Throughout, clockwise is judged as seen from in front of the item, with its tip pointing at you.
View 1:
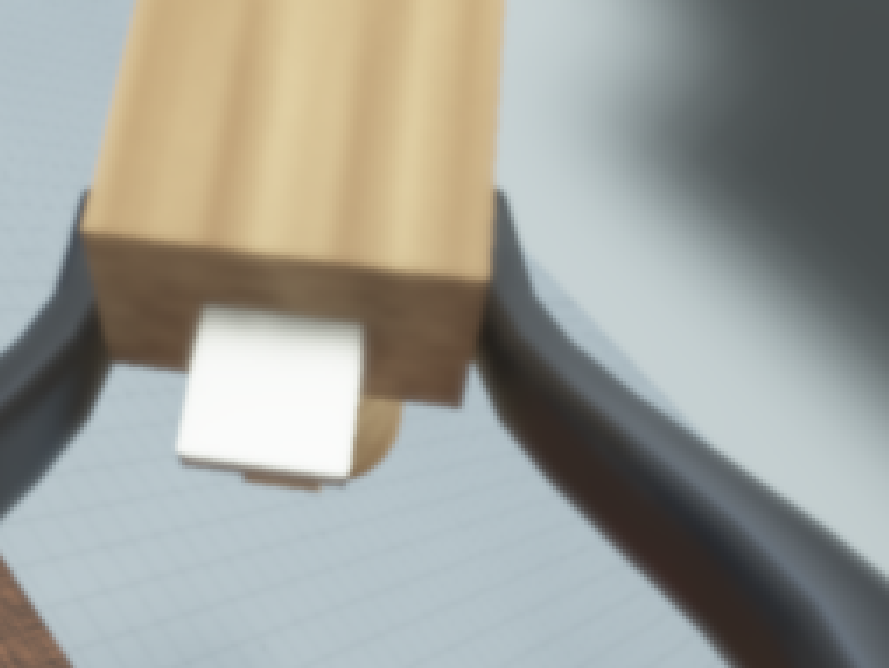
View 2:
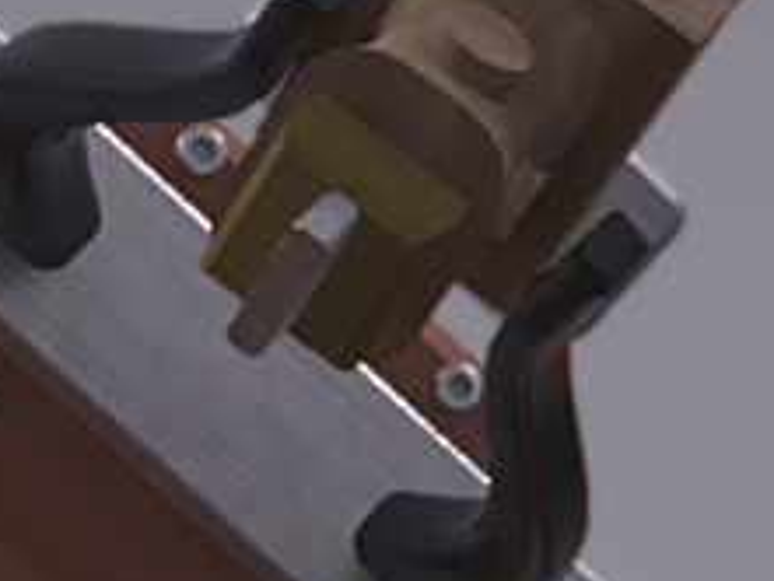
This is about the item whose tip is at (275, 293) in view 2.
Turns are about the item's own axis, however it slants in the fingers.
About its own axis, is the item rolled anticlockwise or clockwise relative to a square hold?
Anticlockwise
